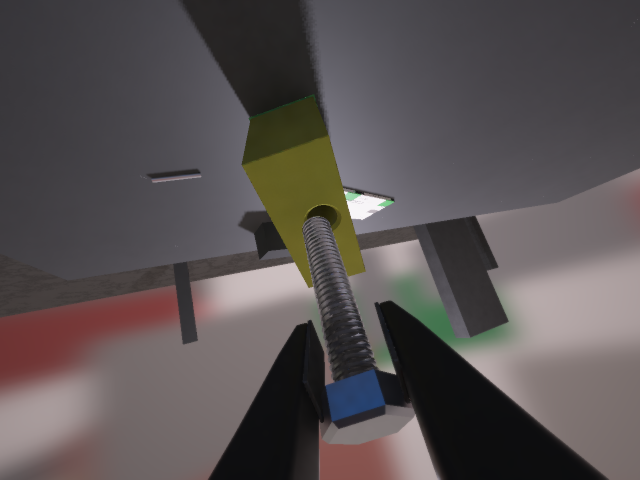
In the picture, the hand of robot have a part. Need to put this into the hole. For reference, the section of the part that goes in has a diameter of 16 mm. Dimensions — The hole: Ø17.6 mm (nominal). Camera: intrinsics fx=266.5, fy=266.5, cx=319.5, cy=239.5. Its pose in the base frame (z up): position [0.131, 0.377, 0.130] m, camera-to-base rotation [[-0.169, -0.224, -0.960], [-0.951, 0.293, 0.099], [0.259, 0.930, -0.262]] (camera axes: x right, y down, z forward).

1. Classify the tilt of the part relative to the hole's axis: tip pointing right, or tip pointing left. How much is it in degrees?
left, 3°
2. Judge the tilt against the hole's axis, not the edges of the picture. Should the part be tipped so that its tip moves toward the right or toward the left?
Its tip should move toward the right.
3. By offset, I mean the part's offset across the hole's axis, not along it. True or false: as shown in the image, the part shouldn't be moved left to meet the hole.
True
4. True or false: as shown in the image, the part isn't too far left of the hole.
False
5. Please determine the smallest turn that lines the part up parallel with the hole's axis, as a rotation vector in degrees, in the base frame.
[-2, -1, 2]
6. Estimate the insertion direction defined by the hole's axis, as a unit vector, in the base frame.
[-0.54, 0.00, -0.84]
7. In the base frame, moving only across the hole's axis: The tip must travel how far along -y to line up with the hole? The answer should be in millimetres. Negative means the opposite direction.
+4.3
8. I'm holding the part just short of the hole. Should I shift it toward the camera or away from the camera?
I should shift it away from the camera.
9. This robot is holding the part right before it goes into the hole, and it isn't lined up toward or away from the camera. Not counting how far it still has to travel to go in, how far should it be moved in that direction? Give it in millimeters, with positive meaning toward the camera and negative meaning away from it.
-1.2 mm
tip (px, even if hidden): (316,227)
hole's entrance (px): (322,219)
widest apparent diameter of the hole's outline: 31 px
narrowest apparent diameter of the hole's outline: 24 px
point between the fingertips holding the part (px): (348,328)
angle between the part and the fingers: 23°
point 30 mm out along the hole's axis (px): (331,257)
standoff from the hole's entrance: 6.6 mm
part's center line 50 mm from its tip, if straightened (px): (330,303)
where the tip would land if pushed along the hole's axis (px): (314,219)
